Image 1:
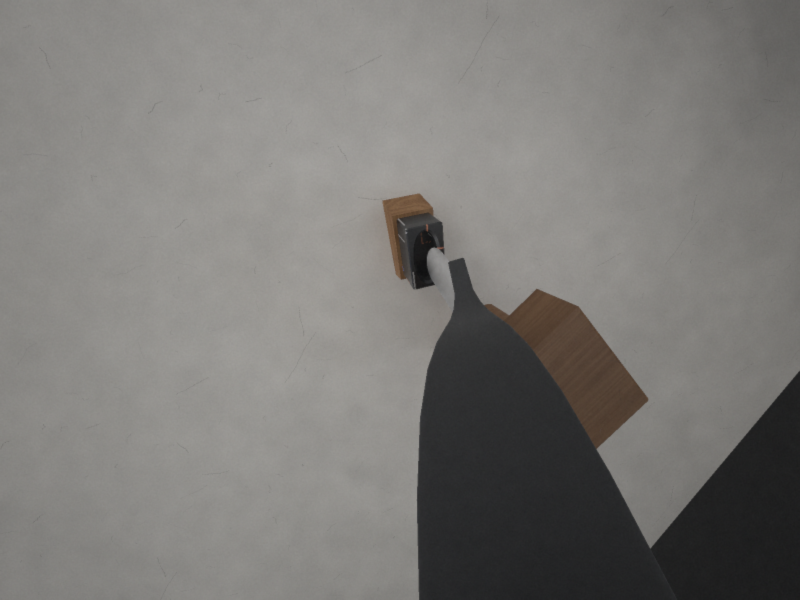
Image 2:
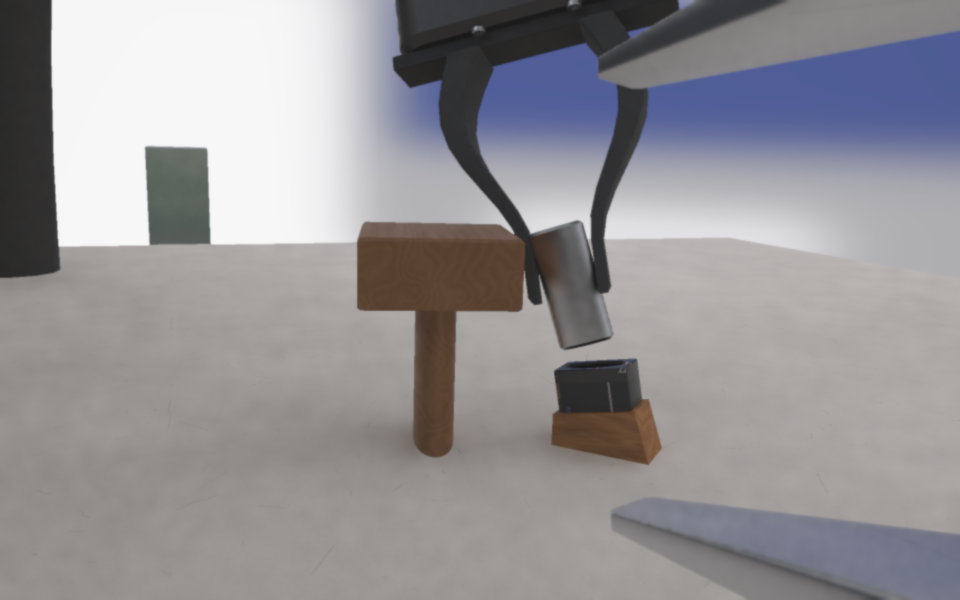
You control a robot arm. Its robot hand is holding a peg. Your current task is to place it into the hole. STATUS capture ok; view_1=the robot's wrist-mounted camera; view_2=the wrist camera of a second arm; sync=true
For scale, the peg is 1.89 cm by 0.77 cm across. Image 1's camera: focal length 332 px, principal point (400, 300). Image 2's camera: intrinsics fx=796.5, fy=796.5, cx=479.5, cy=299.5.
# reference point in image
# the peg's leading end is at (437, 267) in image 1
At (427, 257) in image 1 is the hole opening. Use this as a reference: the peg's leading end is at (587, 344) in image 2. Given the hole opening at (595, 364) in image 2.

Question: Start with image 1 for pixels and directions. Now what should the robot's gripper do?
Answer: Tilt the peg's rear end 8° toward the top of the picture, pivoting on its leading end. Twist it 14° clockwise, as seen from its rear end. Shift the peg 1.5 mm to the left and 1.2 mm toward the top of the picture. Then guide it straight in.
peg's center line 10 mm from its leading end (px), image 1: (447, 281)
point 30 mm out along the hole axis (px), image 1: (458, 292)
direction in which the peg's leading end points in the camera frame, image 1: [-0.27, -0.58, 0.77]
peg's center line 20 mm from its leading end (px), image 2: (571, 287)
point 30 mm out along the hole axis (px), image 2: (583, 276)
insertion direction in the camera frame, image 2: [0.14, 0.98, 0.10]
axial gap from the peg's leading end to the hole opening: 7.2 mm
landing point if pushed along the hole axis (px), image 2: (590, 365)
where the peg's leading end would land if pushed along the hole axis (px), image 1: (431, 260)
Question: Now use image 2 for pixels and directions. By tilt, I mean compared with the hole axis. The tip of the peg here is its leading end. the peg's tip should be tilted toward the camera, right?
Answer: no
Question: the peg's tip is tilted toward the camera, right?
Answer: yes
